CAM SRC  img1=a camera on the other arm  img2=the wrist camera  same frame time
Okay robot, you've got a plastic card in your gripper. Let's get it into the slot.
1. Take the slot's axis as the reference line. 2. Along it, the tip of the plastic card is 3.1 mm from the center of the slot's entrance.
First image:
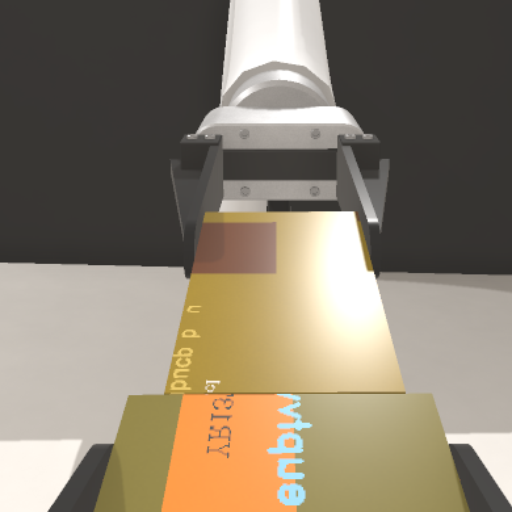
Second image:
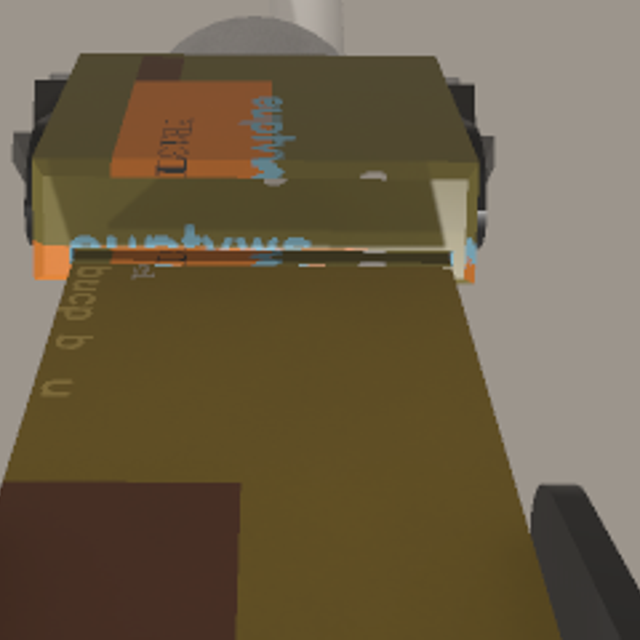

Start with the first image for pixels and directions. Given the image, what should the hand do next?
It's lined up and straight, so guide it straight in.
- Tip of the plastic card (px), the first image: (285, 394)
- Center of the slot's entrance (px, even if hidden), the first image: (285, 405)
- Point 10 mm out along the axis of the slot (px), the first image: (284, 372)
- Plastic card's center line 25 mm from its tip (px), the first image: (283, 322)
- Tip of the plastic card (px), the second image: (261, 267)
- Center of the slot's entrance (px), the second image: (261, 257)
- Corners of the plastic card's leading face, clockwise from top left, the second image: (81, 263), (441, 266), (441, 272), (81, 269)
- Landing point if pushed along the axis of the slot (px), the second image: (261, 257)
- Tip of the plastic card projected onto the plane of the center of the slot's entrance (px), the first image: (285, 405)
